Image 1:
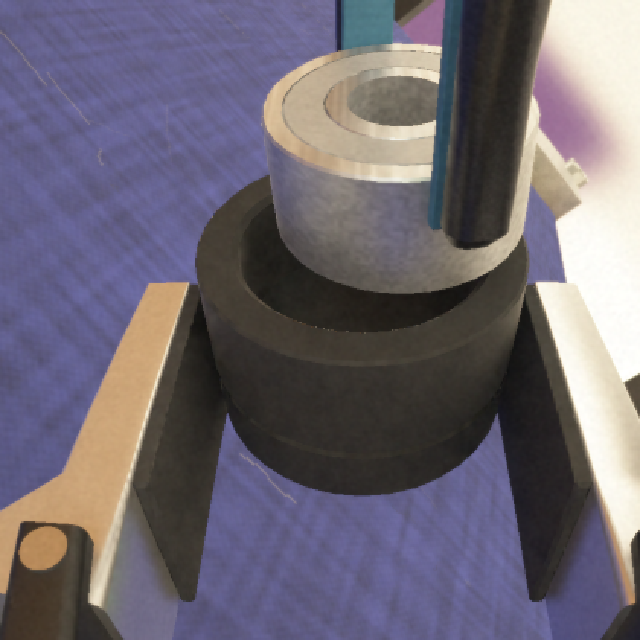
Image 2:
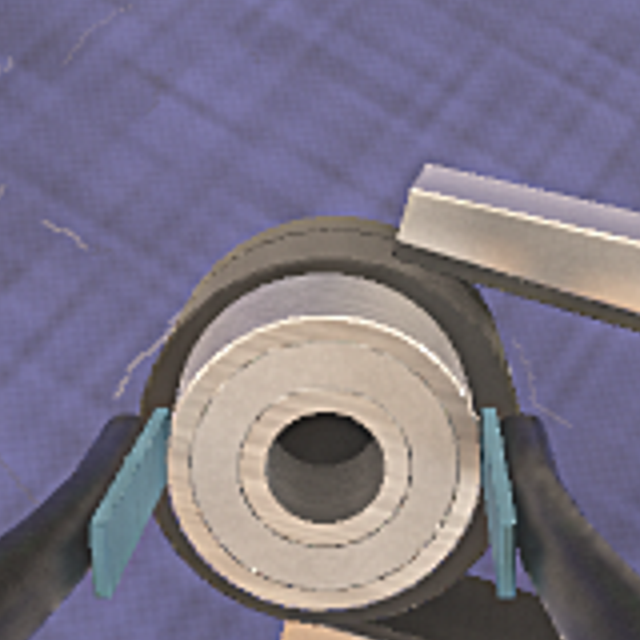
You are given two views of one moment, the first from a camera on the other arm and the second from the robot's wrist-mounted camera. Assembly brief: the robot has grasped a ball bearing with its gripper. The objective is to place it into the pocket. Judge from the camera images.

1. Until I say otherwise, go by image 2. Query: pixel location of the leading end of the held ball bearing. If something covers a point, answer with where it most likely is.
(324, 414)

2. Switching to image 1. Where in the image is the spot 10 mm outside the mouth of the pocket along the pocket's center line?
(362, 169)

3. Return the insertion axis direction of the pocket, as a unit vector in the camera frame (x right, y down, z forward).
[0.00, 0.66, 0.75]

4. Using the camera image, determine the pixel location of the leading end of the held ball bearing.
(400, 205)

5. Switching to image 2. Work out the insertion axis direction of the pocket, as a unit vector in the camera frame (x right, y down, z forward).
[-0.03, -0.26, 0.96]

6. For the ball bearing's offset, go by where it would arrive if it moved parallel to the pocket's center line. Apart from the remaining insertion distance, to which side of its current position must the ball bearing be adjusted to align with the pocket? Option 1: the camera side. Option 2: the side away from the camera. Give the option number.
2

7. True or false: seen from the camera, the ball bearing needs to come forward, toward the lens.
False

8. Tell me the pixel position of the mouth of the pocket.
(330, 448)

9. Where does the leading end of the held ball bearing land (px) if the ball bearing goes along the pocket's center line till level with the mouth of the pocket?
(325, 404)

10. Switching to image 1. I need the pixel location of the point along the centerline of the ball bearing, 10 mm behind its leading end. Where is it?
(400, 135)

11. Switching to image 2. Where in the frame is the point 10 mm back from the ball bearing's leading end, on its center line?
(324, 450)

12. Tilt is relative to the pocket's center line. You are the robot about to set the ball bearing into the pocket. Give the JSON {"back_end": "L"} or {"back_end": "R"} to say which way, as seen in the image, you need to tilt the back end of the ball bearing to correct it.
{"back_end": "L"}

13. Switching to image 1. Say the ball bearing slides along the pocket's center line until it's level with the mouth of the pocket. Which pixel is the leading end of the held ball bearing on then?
(399, 230)

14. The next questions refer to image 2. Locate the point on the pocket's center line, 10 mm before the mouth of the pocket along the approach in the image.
(326, 480)

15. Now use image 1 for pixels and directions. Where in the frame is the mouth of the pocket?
(362, 239)

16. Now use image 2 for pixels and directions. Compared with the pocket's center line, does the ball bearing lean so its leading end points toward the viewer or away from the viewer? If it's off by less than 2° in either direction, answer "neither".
Toward
